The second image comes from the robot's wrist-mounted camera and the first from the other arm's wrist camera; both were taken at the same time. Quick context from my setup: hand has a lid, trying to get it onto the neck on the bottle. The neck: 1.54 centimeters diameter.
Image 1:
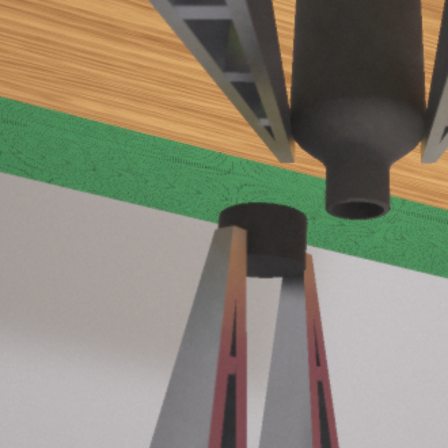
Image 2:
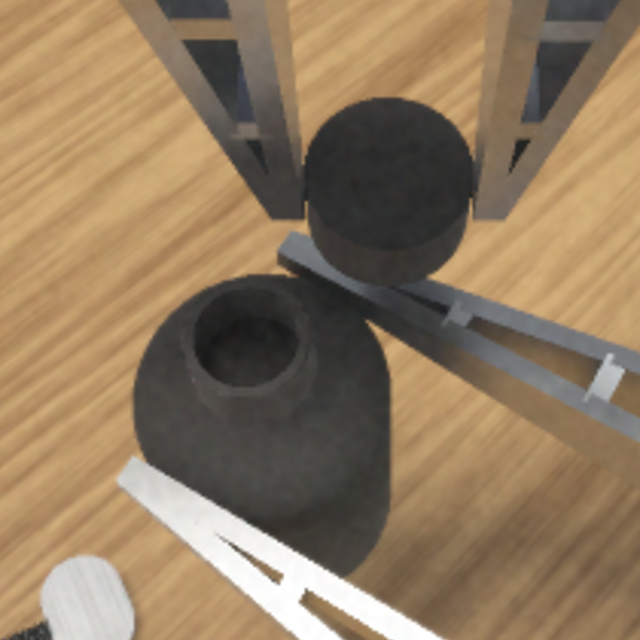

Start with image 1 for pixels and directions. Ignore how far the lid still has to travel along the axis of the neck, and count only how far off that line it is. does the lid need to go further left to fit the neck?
no
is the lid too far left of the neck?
yes
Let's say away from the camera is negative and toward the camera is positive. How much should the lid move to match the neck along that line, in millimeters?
-5.2 mm
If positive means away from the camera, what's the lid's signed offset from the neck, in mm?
-5.2 mm
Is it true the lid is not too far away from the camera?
Yes
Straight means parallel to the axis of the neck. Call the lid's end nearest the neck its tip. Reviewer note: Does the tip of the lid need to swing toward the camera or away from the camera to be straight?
The tip needs to swing 2° toward the camera.
